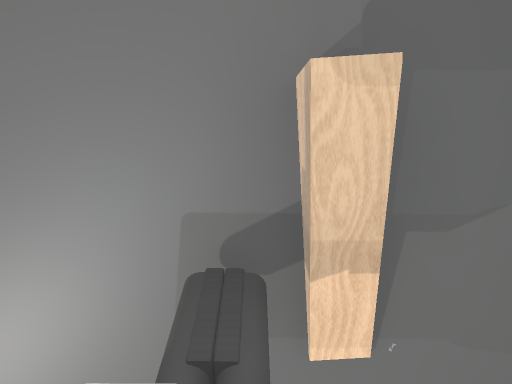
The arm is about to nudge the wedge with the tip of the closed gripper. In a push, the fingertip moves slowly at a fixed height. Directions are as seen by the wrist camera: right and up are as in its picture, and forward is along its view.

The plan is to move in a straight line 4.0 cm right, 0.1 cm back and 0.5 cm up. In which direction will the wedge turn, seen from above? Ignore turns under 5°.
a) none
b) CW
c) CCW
c
